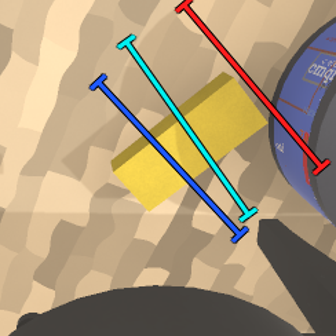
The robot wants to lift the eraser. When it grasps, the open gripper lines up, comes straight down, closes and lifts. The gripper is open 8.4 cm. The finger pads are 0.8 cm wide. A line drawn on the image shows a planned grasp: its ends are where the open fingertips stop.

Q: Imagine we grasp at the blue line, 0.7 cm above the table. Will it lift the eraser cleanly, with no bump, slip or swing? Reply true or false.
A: true
